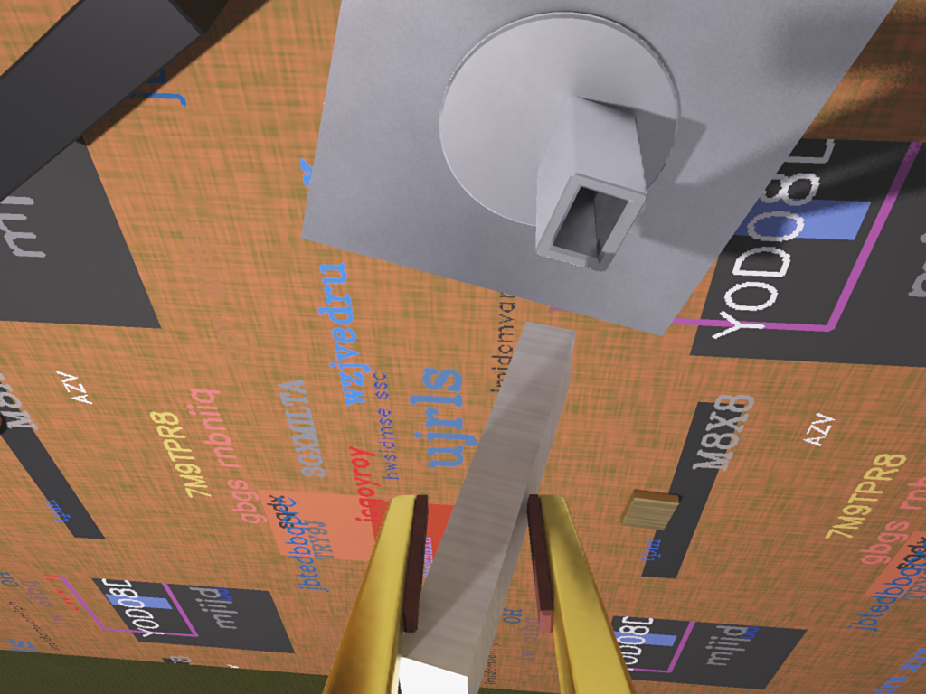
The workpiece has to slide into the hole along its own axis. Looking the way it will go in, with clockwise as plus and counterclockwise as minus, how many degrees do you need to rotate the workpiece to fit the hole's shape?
+18°

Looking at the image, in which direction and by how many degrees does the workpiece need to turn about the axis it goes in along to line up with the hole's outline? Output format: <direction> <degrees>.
clockwise 18

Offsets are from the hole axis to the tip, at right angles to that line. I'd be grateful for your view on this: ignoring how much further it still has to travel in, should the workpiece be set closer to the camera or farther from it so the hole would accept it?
closer

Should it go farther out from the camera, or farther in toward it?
Farther in toward the camera, 11.4 mm.

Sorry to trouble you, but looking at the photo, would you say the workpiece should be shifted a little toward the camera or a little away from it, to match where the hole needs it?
toward

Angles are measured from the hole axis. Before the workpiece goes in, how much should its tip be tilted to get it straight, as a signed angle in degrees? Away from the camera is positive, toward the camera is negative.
-5°

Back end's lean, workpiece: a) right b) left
b

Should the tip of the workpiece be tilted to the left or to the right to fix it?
The tip should be tilted to the left.

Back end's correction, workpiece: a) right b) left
a

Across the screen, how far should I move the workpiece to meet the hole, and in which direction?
9.6 mm to the right
